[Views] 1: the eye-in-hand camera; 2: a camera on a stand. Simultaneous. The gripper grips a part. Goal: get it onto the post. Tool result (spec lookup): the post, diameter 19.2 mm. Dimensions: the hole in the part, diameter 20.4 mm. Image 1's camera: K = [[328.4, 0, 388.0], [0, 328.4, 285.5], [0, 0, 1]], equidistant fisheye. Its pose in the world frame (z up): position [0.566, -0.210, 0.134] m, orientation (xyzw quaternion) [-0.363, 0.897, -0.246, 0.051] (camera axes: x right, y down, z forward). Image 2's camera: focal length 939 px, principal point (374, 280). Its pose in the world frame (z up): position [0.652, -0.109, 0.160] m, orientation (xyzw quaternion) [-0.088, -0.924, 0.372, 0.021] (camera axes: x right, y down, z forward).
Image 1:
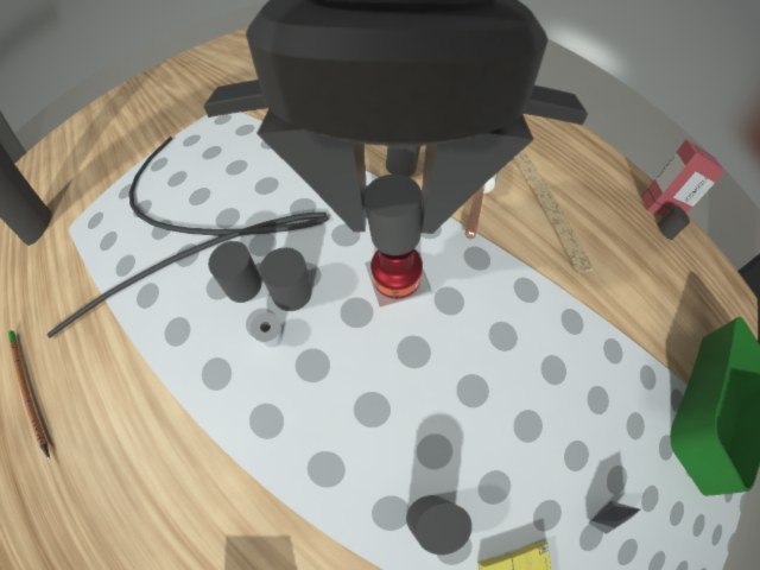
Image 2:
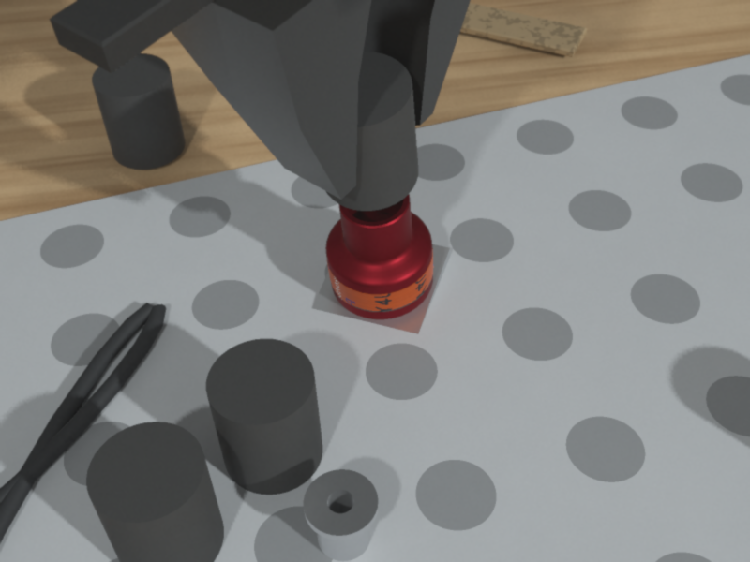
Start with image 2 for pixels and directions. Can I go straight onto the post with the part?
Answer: Yes. It's lined up and straight, so push it straight on.
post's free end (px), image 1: (396, 245)
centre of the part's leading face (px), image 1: (395, 234)
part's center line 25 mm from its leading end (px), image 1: (393, 201)
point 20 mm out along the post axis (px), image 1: (395, 222)
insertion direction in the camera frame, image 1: [0.03, 0.45, 0.89]
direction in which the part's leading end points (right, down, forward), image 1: [0.07, 0.44, 0.89]
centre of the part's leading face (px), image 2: (370, 173)
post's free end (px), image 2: (374, 199)
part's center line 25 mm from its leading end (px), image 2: (360, 103)
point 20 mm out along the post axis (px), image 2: (368, 146)
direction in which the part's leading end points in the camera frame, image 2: [0.09, 0.57, 0.81]
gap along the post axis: 9.7 mm
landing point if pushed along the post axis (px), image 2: (372, 198)
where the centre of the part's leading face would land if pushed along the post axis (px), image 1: (396, 244)
